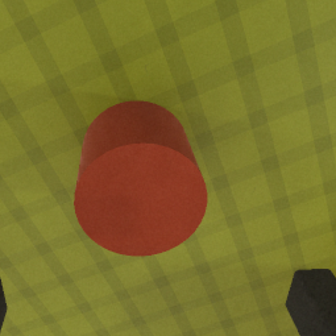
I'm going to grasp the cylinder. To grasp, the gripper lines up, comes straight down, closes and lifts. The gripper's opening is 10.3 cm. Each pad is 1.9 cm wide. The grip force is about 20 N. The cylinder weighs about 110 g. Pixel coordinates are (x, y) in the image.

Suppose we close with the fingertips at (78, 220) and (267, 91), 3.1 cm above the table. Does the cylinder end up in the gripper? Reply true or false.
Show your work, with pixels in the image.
Way in: clear.
The fingers overlap it by 2.1 cm from their tips.
Width at the pads: 5.5 cm
Once gripped, the pads press on it head-on.
Weight: about 110 g
Center of mass: (137, 175), 0.0 cm horizontally from the middle of where it's gripped
The pads can hold that.
Answer: true
